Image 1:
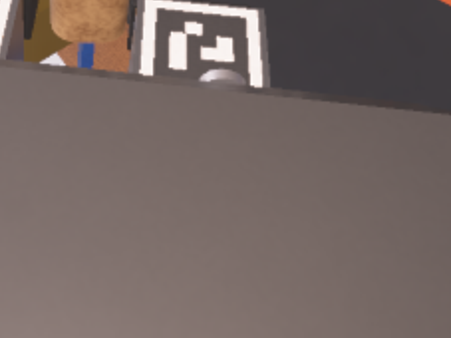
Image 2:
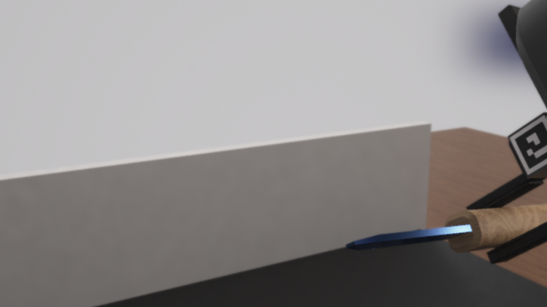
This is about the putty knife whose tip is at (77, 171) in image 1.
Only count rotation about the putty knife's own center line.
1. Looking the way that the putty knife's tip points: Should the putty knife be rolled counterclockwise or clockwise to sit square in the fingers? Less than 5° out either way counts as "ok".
Clockwise
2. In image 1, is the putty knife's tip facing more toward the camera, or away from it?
Away
